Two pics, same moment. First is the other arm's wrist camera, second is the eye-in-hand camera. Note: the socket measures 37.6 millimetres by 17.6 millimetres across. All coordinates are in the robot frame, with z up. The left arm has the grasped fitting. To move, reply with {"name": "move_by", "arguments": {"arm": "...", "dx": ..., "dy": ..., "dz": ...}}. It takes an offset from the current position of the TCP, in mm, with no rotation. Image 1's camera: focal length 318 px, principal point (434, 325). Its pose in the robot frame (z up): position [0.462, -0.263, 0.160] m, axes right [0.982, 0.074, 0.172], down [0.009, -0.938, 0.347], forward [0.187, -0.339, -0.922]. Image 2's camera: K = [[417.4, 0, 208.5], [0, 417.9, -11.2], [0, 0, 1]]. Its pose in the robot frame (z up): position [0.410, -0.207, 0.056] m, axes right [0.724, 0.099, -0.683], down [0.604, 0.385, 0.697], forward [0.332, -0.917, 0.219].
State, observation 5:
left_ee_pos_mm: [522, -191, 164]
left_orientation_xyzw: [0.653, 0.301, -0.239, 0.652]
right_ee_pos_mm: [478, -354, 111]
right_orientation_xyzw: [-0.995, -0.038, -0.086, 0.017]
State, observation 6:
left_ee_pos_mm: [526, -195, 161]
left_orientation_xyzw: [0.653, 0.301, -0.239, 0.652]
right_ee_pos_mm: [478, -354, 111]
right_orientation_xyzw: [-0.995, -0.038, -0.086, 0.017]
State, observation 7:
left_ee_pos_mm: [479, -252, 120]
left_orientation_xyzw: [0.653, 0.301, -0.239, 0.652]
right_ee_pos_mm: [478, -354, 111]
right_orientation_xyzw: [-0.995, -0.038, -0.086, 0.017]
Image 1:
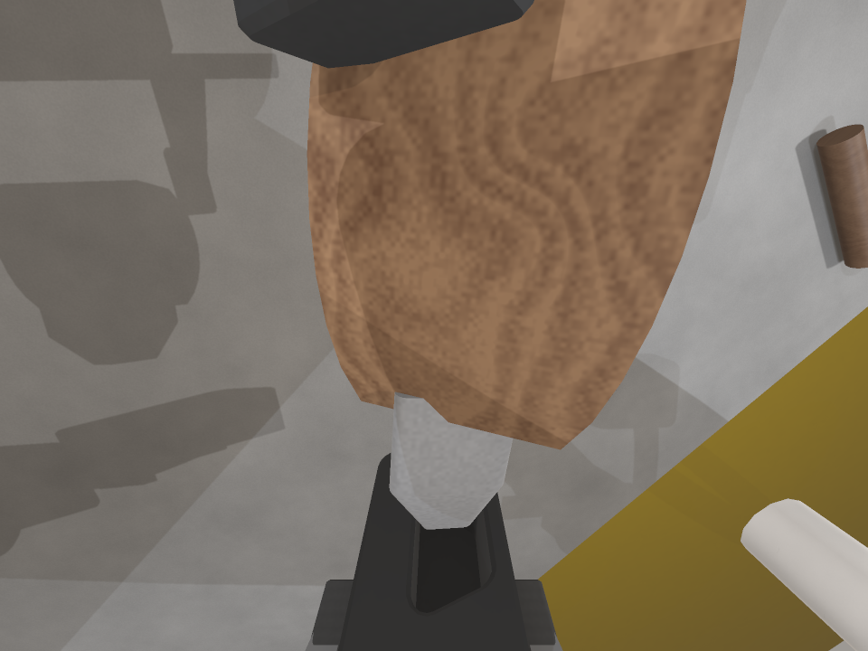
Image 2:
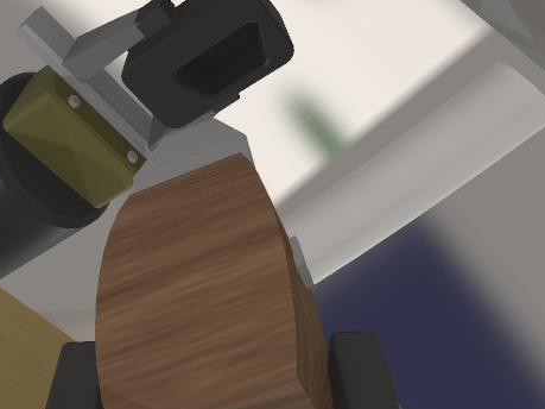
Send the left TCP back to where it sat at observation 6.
{"name": "move_by", "arguments": {"arm": "left", "dx": 47, "dy": 57, "dz": 41}}
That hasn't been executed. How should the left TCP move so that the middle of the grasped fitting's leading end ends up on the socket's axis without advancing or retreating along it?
{"name": "move_by", "arguments": {"arm": "left", "dx": 3, "dy": 1, "dz": -14}}
